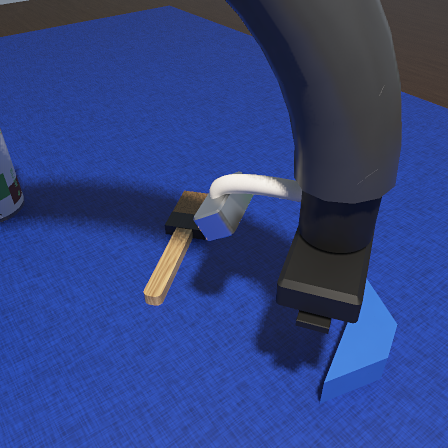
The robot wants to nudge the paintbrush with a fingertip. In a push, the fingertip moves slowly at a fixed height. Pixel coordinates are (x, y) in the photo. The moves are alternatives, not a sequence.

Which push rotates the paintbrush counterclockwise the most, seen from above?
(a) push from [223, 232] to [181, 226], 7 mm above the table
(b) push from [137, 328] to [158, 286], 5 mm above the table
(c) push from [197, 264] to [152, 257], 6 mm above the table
(a)

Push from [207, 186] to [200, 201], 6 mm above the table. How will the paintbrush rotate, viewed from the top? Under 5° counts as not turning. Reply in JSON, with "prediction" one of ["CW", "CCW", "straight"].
{"prediction": "straight"}

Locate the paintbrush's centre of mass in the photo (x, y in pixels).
[184, 232]
